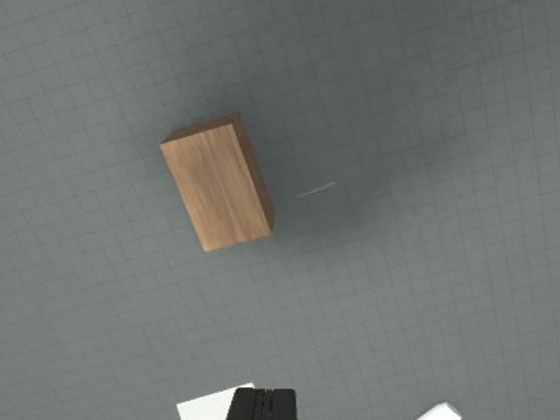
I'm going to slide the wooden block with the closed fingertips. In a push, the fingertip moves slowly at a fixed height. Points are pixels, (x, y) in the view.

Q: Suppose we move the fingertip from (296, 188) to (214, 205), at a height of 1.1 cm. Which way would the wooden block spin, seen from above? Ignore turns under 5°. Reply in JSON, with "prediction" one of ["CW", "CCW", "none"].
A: {"prediction": "CW"}
